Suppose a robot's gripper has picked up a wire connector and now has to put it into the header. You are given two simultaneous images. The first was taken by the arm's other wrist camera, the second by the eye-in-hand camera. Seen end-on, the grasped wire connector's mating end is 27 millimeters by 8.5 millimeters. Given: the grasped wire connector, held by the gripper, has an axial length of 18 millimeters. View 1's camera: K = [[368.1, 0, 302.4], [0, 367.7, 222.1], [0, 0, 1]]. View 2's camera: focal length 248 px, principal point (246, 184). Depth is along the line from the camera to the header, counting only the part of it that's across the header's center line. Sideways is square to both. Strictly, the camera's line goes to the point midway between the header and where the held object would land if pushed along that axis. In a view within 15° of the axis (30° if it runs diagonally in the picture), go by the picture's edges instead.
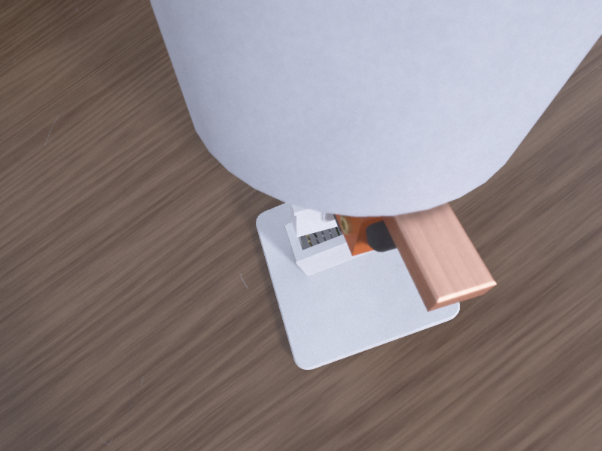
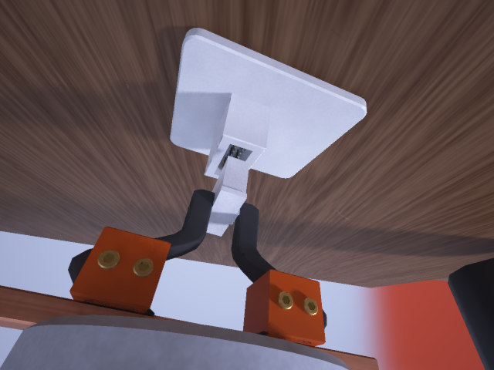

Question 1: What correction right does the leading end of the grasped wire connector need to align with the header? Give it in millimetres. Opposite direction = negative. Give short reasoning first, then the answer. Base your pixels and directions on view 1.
Leading end at (328, 218), header at (331, 226)
Gap along the axis ≈ 8.3 mm
Pushed straight in, it lands at (332, 226)
Its miss has a component of 0.5 px right
Scale that way ≈ 2.56 px/mm
Offset = 0.5 / 2.56 = 0.2 mm
Final answer: -0.2
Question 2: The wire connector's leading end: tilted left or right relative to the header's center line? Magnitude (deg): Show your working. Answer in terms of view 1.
Leading end at (328, 218)
10 mm back along its center line: (330, 204)
If it were straight, that would be at (323, 207)
The difference has a component of 7.6 px right
At about 2.89 px/mm, that's 7.6 / 2.89 = 2.6 mm
Its rear end leans asin(2.6 / 10) = 15° that way, so its leading end points left
Final answer: Left, 15°
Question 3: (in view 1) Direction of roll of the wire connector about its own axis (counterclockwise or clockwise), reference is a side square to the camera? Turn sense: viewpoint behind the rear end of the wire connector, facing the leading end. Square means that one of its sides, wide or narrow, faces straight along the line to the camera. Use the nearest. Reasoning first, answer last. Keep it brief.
Across its leading end, its midline runs from (293, 227) to (362, 209)
Square to the camera, that would run from (292, 214) to (365, 223)
So it's rolled about 25° counterclockwise
Final answer: Counterclockwise
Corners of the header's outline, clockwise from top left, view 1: (295, 229), (360, 203), (369, 224), (302, 250)
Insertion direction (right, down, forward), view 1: [0.23, 0.38, 0.90]
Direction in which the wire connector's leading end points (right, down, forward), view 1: [0.00, 0.50, 0.87]
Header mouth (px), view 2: (231, 163)
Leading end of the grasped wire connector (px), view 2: (228, 180)
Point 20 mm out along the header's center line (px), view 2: (222, 206)
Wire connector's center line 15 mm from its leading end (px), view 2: (222, 209)
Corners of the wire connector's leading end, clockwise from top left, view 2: (228, 155), (249, 162), (227, 201), (209, 195)
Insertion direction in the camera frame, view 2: [0.14, -0.89, 0.44]
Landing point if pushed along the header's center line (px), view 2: (231, 163)
